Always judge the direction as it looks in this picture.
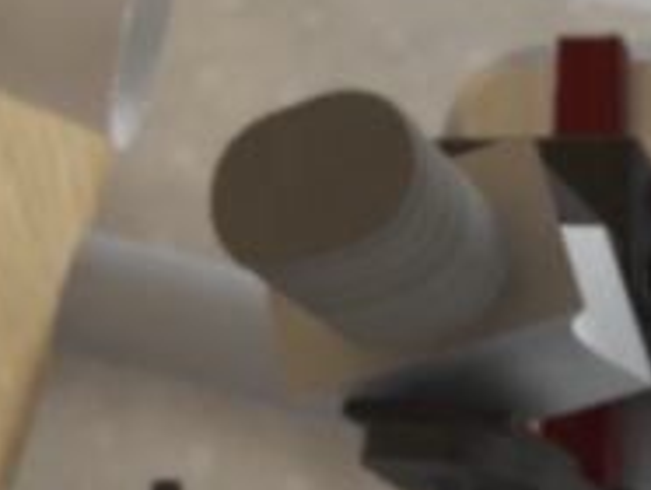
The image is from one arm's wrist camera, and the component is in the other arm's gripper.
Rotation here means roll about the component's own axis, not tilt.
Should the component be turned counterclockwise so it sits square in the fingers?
No

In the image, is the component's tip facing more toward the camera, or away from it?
Toward
